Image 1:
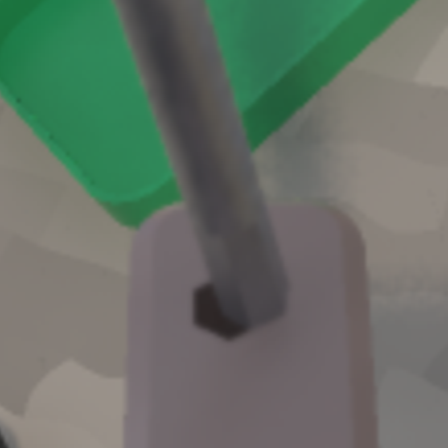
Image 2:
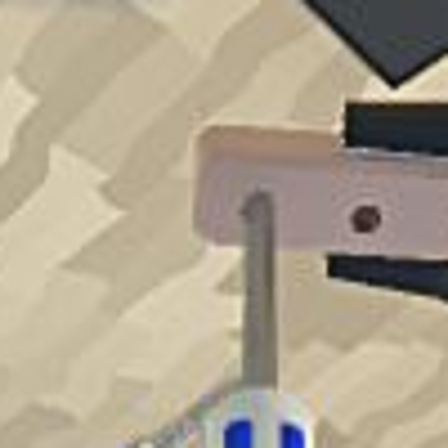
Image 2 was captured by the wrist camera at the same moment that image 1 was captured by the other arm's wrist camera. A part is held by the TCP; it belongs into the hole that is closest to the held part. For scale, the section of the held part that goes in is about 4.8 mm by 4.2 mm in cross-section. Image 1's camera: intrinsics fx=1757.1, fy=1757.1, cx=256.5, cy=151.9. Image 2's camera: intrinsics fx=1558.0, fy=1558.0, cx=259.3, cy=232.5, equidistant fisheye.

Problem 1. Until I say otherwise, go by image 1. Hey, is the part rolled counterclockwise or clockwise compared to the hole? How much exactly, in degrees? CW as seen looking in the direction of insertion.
clockwise, 8 deg
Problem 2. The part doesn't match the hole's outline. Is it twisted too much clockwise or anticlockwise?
clockwise
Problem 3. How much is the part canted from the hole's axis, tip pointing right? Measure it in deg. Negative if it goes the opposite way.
10
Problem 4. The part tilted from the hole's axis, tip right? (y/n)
yes
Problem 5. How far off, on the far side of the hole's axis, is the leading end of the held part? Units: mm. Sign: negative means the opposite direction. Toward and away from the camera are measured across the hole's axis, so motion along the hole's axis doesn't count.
-0.2
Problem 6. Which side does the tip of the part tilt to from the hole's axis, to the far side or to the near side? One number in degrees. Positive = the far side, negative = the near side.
-4
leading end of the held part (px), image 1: [257, 303]
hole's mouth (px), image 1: [228, 306]
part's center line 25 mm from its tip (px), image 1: [170, 34]
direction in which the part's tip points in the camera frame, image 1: [0.20, 0.66, 0.72]
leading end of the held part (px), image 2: [259, 202]
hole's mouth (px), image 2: [257, 212]
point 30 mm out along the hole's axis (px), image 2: [275, 284]
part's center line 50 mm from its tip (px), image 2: [259, 389]
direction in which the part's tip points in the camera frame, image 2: [0.00, -0.52, 0.86]
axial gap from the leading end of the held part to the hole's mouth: 0.5 mm
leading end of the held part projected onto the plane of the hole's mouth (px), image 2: [259, 200]
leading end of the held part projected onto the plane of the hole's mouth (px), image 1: [257, 307]
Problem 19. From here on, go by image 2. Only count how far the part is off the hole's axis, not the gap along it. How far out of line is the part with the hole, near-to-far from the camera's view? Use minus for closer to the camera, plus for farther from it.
-1.8 mm
